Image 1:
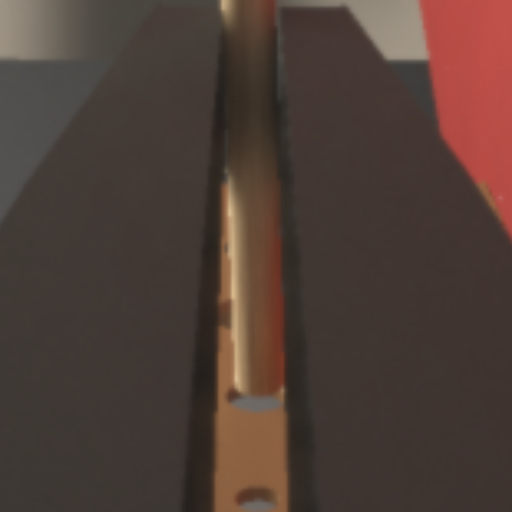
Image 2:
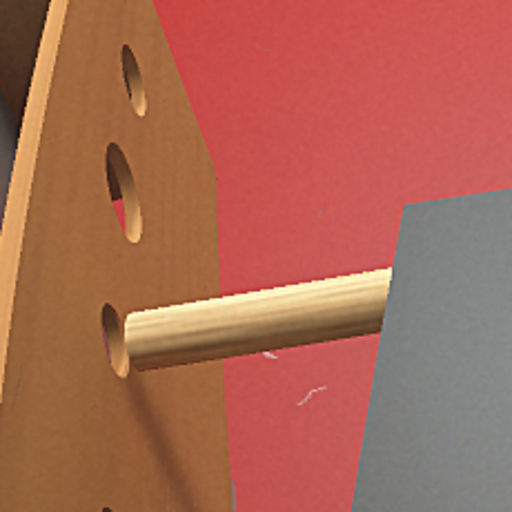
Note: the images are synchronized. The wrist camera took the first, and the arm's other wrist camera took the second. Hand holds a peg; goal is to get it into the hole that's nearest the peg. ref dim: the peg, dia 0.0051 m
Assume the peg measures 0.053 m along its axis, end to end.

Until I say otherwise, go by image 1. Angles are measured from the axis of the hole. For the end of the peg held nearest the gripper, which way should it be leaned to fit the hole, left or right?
right

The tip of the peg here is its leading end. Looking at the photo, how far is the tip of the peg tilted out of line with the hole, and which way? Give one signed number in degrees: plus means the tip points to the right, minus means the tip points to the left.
2°

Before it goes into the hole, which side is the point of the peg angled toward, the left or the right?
It's angled toward the right.

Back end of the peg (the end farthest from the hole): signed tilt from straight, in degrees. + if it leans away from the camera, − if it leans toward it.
-6°

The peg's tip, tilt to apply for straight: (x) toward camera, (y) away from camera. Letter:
x
